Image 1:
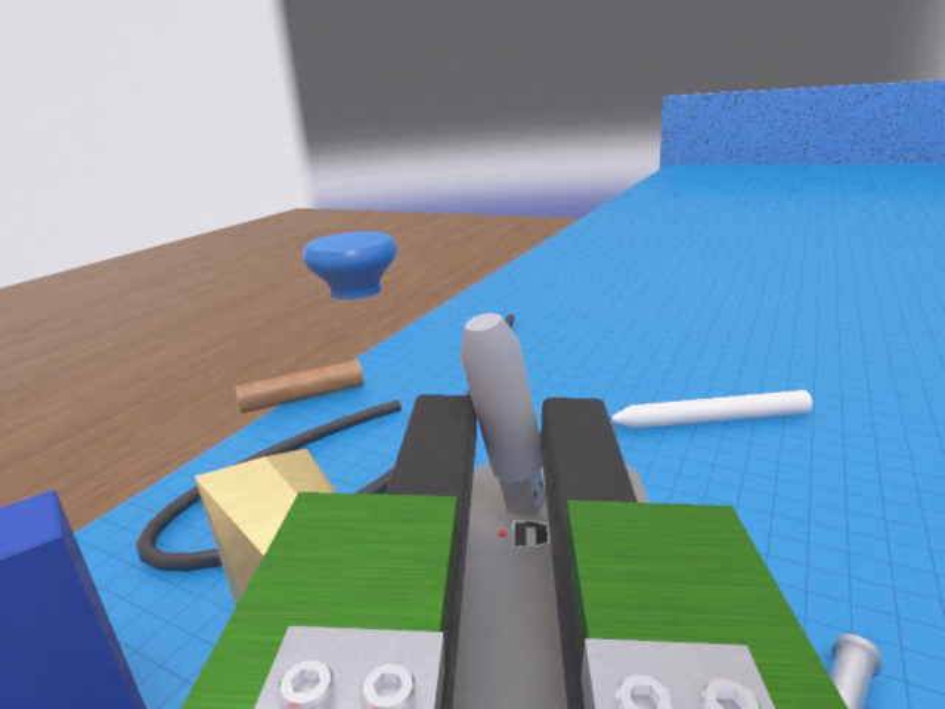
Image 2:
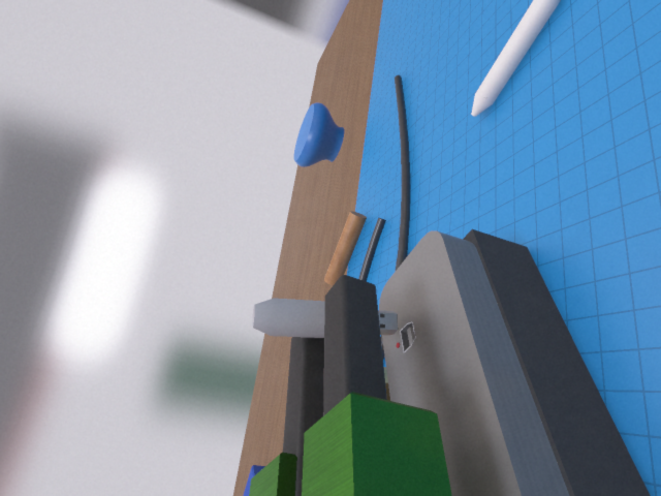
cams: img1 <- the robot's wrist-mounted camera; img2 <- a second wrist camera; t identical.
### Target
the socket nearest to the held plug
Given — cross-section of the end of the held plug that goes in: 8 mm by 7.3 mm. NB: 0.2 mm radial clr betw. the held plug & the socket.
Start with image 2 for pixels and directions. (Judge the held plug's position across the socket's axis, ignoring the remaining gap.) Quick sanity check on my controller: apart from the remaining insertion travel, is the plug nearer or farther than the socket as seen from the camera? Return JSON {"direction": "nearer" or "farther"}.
{"direction": "farther"}

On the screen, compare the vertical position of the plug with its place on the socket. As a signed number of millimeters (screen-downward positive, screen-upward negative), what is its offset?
-3.3 mm

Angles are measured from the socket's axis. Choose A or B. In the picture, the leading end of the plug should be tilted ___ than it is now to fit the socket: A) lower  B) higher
A

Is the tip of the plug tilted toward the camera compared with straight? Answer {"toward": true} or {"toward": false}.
{"toward": true}

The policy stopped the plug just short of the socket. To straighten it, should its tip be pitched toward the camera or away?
Its tip should be pitched away from the camera.

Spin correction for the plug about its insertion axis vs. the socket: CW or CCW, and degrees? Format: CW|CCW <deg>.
CCW 26.5

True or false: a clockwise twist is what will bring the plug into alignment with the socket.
False

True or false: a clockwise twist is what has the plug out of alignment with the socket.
True
